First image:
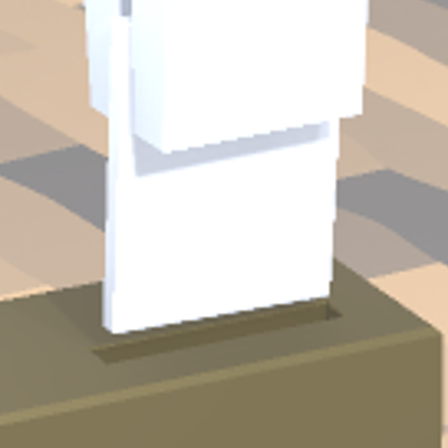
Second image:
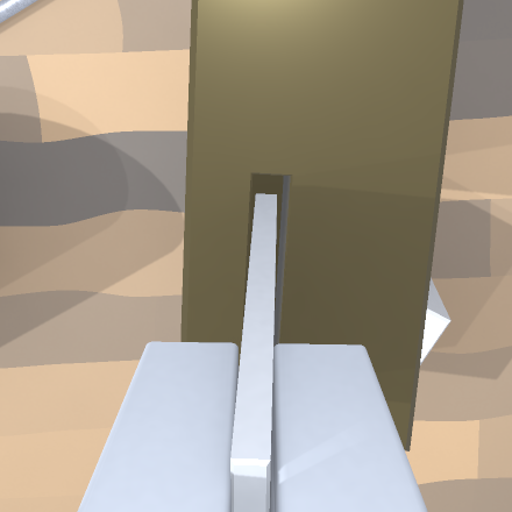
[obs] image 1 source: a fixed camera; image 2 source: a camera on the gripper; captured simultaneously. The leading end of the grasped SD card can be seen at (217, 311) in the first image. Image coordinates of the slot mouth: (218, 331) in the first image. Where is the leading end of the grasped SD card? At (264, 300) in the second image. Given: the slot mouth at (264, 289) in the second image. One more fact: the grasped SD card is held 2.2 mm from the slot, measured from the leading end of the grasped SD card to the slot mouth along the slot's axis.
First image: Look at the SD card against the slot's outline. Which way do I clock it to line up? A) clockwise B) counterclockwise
A

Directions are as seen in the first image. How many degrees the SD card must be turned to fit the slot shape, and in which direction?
2° clockwise

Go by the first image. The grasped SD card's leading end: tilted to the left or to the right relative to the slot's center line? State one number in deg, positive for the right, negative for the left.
-3

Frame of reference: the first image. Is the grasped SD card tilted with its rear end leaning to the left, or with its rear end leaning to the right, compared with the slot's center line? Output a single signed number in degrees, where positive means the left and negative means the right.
-3
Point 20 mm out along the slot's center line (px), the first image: (216, 142)
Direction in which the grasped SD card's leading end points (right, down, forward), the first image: [0.01, 0.94, 0.34]
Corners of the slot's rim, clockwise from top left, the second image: (252, 174), (290, 176), (275, 395), (240, 393)
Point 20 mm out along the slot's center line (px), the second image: (265, 430)
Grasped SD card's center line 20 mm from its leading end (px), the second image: (256, 460)
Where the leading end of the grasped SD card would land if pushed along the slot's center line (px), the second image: (264, 288)
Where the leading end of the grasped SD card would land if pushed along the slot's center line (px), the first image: (217, 332)
